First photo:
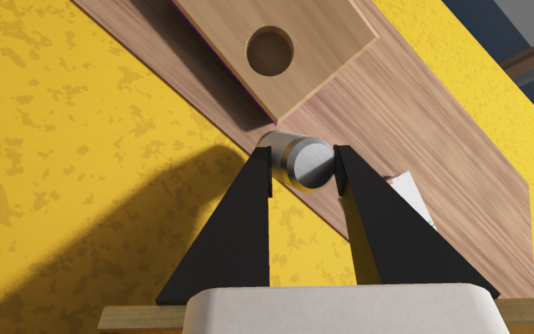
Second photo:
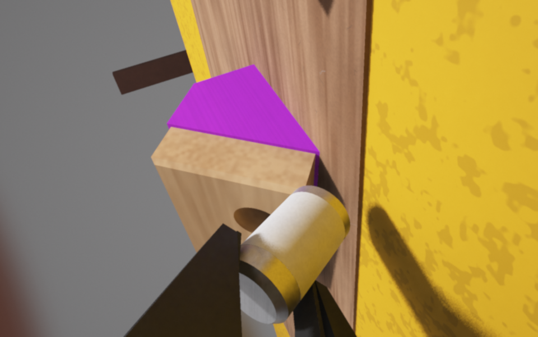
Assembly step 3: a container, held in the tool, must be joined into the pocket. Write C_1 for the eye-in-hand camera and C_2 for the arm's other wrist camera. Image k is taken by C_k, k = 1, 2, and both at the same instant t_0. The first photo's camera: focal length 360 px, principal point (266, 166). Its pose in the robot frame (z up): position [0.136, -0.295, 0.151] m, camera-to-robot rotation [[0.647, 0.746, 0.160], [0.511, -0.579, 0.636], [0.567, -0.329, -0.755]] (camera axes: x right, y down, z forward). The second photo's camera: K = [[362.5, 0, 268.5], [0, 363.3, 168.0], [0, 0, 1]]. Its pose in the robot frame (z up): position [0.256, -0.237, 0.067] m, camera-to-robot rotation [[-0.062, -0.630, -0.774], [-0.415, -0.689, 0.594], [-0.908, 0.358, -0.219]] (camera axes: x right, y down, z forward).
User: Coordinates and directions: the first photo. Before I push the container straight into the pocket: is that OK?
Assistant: Not yet. Tilt the container's rear end 22 degrees left, pivoting on its leading end. Move the container 2 mm left and 45 mm toward the top of the picture. Then guide it straight in.
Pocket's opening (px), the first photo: (269, 51)
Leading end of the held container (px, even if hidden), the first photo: (274, 152)
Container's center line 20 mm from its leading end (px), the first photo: (293, 159)
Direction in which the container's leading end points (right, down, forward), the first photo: [-0.38, -0.17, 0.91]
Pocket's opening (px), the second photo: (258, 223)
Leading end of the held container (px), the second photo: (322, 210)
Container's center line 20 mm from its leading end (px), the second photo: (287, 252)
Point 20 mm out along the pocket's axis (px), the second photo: (242, 266)
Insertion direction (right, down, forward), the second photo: [0.30, -0.75, 0.59]
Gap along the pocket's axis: 10 mm
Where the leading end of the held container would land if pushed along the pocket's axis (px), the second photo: (328, 186)
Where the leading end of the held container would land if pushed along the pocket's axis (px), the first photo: (273, 149)
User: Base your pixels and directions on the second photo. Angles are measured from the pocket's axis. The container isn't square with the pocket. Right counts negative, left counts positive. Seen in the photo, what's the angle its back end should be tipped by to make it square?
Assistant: -20°
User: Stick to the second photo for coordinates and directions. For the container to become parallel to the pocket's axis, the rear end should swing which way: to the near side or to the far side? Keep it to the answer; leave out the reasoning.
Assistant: Far side
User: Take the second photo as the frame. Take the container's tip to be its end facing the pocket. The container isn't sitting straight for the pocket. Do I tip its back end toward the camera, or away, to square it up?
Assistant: Away
